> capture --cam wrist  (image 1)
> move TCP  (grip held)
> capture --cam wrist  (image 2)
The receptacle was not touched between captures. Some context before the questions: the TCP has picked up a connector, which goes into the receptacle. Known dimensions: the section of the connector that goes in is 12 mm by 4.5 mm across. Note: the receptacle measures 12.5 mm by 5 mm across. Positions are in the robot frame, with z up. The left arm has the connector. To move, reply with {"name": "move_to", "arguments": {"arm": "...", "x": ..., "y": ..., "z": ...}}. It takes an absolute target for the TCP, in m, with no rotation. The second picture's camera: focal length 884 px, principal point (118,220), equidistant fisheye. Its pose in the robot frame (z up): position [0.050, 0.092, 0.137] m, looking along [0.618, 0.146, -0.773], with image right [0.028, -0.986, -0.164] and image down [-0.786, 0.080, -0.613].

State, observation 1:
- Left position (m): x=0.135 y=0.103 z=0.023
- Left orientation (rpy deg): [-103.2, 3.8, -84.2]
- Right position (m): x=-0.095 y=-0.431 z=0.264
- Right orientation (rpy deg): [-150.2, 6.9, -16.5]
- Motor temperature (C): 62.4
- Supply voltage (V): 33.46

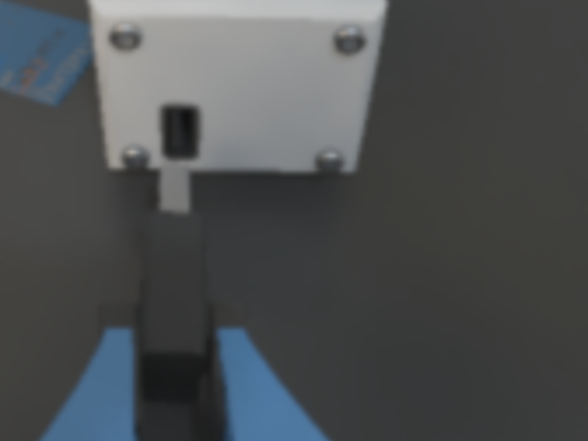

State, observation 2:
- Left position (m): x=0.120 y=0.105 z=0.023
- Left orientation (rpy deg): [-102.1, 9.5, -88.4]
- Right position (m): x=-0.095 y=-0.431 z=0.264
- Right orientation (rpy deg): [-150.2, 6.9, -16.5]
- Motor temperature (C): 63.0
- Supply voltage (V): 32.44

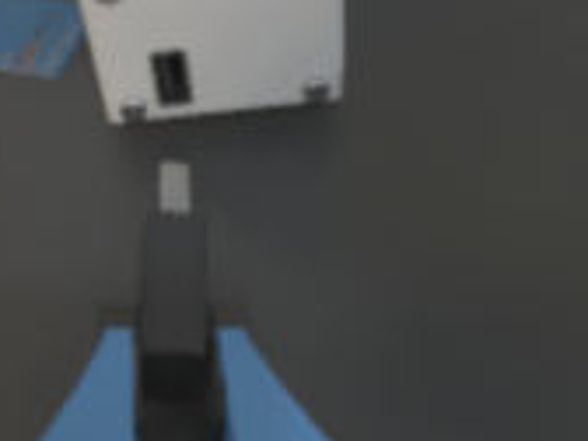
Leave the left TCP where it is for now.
{"name": "move_to", "arguments": {"arm": "left", "x": 0.120, "y": 0.105, "z": 0.023}}
